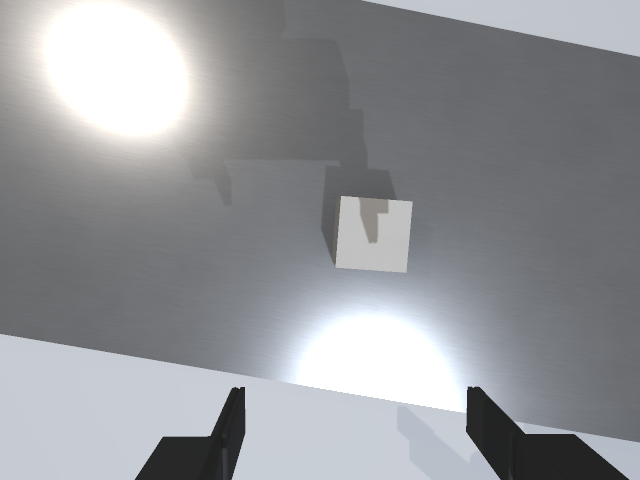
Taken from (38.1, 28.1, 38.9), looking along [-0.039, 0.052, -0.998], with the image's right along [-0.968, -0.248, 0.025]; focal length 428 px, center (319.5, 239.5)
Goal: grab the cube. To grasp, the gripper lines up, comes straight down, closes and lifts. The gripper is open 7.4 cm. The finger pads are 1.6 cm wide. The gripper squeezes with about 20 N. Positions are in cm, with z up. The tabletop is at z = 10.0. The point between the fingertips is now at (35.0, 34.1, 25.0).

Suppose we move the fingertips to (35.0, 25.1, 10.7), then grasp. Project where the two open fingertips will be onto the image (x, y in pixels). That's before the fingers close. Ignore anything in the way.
(309, 181) and (422, 182)

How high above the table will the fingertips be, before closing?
0.7 cm

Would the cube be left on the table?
Yes.

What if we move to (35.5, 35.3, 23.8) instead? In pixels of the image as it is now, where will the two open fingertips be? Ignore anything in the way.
(229, 425) and (433, 424)
